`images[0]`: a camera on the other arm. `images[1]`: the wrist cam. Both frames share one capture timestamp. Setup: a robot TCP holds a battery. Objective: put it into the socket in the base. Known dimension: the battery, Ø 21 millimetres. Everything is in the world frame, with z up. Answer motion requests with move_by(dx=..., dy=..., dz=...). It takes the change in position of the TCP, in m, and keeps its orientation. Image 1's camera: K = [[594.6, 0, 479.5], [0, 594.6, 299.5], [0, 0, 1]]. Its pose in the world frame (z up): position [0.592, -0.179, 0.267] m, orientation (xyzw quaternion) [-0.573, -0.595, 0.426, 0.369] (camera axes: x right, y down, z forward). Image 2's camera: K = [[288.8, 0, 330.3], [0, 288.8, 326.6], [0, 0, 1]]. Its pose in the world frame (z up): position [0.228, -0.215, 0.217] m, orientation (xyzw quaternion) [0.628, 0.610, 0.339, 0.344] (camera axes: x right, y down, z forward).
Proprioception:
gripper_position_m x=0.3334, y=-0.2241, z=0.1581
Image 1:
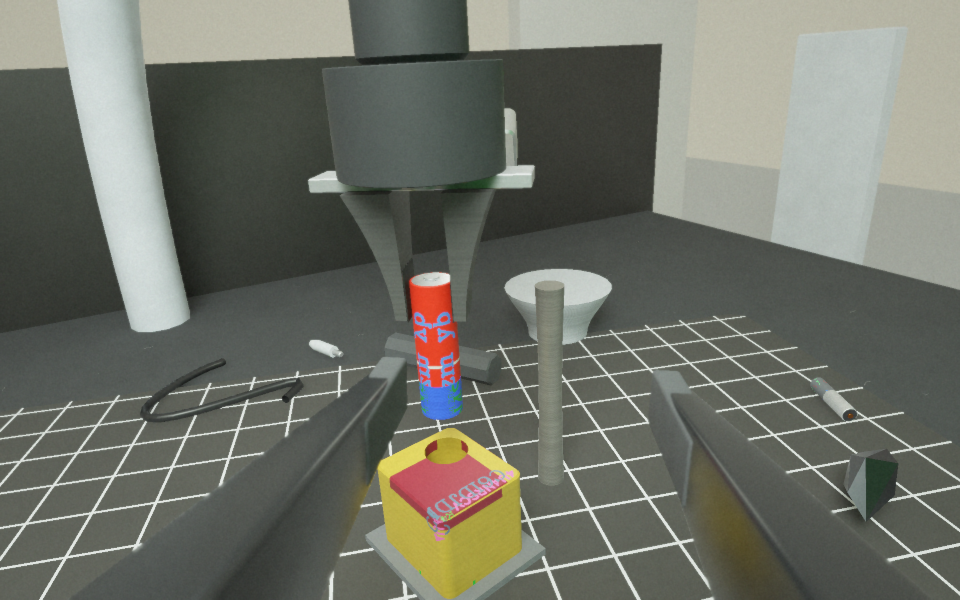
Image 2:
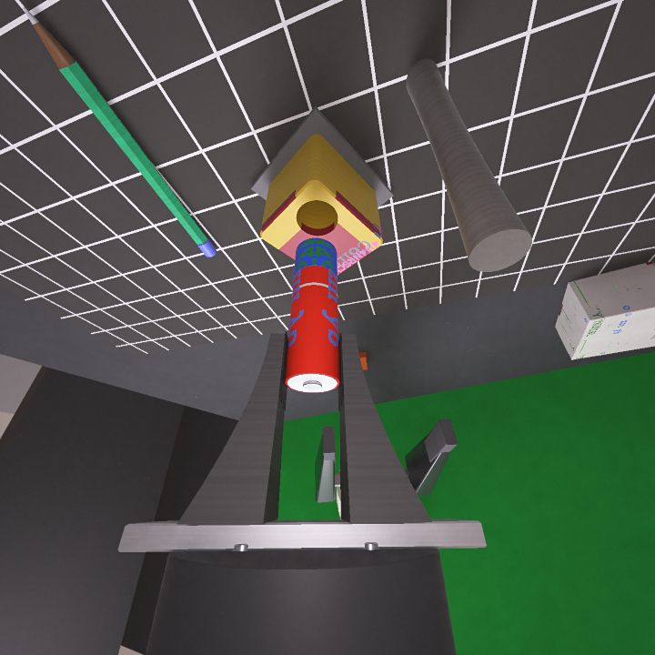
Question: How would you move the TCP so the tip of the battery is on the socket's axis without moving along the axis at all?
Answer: move_by(dx=-0.0010, dy=0.0000, dz=0.0000)
